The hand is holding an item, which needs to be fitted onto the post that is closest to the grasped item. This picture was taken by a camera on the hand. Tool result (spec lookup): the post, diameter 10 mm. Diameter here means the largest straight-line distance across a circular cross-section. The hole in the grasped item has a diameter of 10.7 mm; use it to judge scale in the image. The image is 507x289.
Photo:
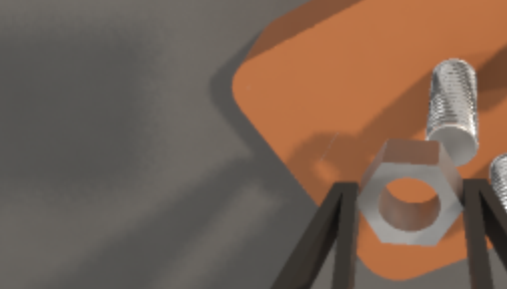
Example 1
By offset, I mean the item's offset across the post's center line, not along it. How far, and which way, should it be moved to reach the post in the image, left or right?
6.5 mm right
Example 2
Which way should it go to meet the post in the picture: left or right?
Right
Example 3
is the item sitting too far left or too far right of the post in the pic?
too far left
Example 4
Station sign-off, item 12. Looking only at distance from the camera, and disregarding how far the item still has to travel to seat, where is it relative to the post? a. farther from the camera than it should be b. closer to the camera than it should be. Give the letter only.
a
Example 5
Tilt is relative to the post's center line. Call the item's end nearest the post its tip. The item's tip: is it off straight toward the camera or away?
Away, by 6°.
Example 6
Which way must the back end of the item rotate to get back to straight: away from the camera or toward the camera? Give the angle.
Away from the camera, 6°
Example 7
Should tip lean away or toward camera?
toward
